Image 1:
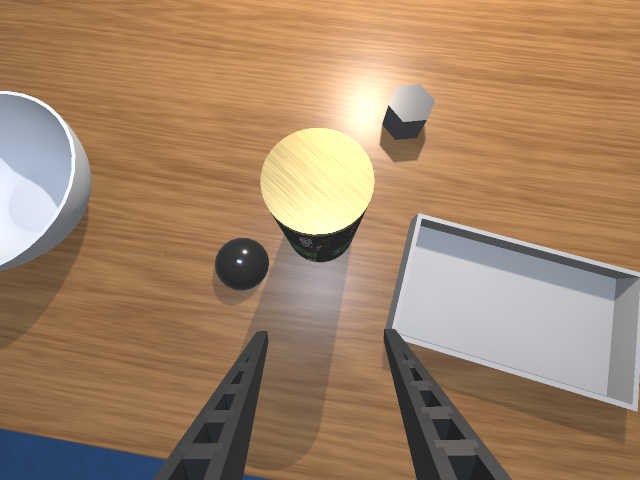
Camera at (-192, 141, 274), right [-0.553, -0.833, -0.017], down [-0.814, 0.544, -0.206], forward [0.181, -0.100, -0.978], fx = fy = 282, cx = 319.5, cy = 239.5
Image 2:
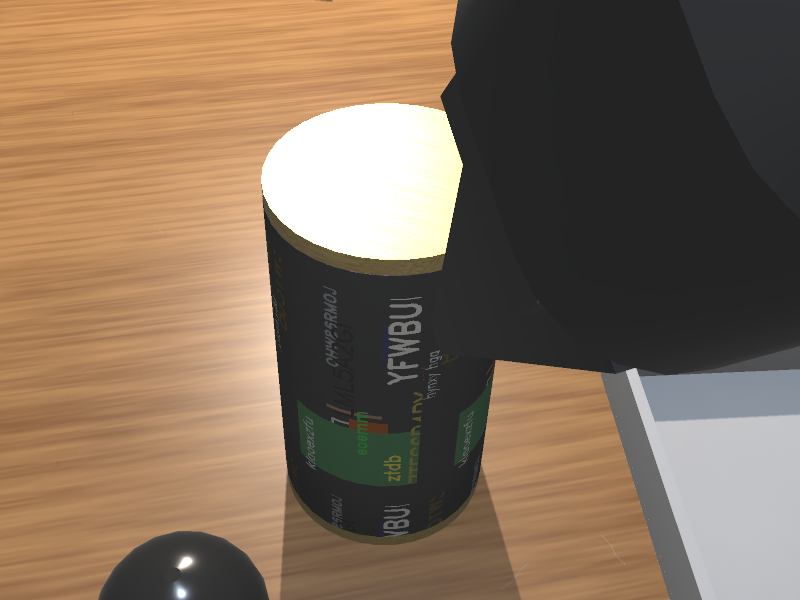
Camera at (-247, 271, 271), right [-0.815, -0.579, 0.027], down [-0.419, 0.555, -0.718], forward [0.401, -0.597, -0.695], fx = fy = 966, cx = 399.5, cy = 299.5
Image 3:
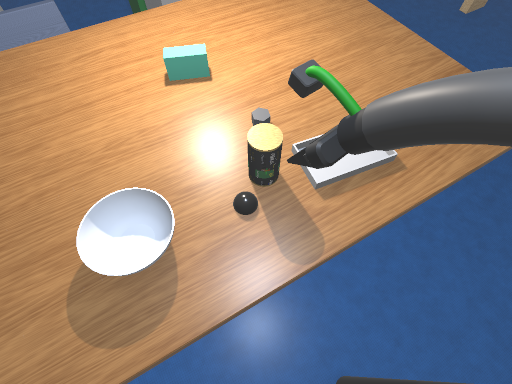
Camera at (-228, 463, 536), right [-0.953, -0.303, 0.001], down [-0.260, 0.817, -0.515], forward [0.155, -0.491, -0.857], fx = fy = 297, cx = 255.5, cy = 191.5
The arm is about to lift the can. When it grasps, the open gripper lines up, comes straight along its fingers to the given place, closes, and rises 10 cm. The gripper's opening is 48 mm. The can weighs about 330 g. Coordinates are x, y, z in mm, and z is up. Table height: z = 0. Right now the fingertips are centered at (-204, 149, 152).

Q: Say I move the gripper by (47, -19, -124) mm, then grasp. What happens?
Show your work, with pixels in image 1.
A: Open fingertips: (286, 259) and (340, 258)
Their height above the table: 27 mm
Way in: clear.
The fingers overlap it by 4 mm from their tips.
They only catch its edge, so the first finger pushes it aside.
Answer: A finger catches its edge, and pushes it aside.

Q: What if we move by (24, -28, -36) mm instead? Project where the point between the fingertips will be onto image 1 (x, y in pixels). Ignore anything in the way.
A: (343, 261)

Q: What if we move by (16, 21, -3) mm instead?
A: (264, 330)

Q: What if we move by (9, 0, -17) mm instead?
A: (314, 313)

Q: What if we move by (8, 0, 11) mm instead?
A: (313, 319)

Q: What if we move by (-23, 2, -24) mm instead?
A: (347, 372)

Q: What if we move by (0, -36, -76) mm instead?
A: (368, 291)

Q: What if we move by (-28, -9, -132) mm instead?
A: (352, 338)

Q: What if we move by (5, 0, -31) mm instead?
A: (320, 320)
